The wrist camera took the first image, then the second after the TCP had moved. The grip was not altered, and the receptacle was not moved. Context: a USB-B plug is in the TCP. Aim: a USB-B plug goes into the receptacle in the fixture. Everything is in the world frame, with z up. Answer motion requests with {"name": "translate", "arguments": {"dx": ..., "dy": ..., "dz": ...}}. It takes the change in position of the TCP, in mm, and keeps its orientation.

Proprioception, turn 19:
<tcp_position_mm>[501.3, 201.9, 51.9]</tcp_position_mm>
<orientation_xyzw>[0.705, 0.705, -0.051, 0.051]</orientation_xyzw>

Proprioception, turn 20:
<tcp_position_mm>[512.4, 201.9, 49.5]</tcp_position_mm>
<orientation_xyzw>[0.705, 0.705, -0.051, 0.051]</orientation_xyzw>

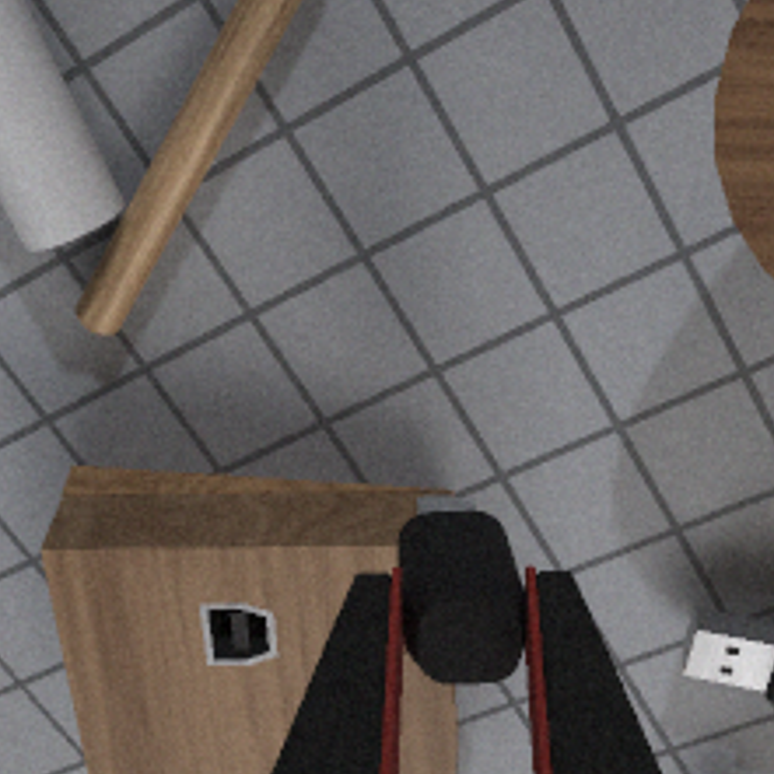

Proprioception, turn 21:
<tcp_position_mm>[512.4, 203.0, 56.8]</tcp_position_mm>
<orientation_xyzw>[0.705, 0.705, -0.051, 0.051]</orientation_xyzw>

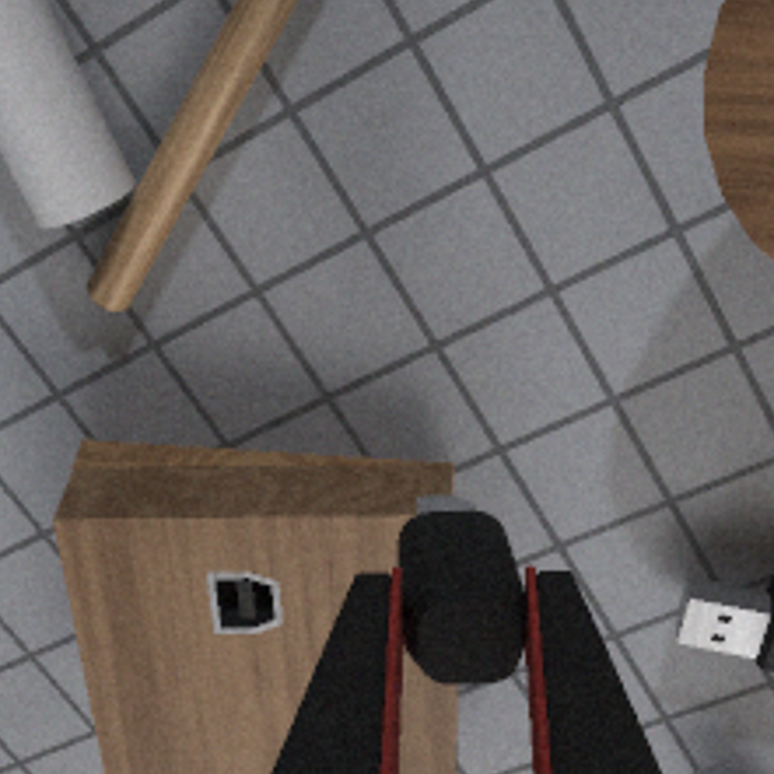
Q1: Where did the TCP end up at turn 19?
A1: [501.3, 201.9, 51.9]
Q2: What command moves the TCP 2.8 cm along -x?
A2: {"name": "translate", "arguments": {"dx": -28.0, "dy": 0.0, "dz": 0.0}}
